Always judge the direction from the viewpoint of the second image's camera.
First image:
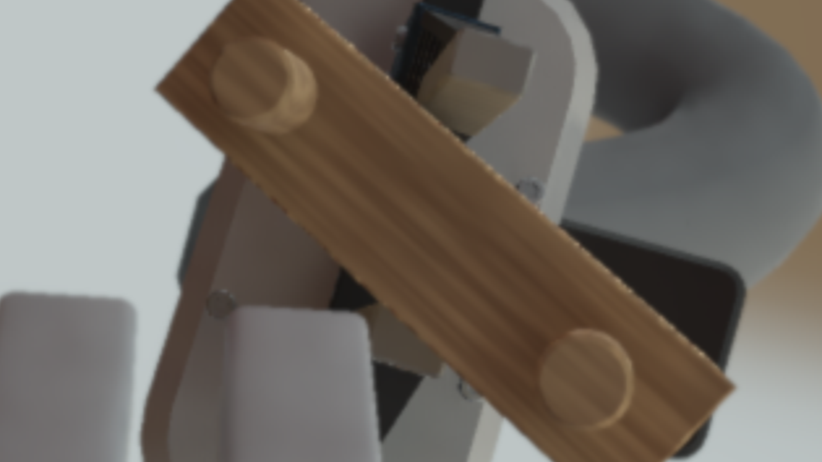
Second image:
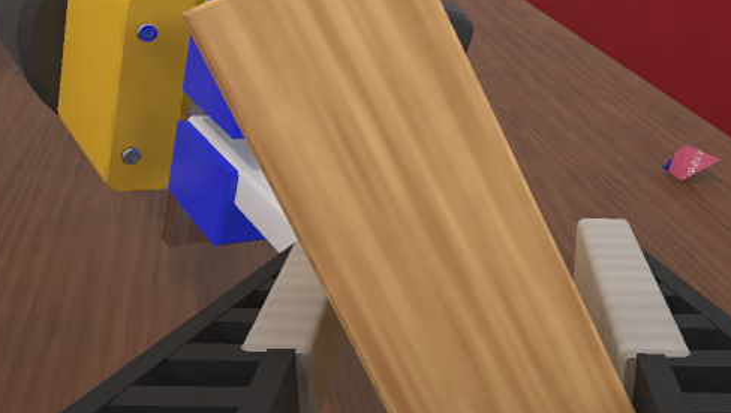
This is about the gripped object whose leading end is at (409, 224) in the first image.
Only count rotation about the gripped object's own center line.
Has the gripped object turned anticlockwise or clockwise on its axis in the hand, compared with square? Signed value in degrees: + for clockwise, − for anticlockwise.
-26
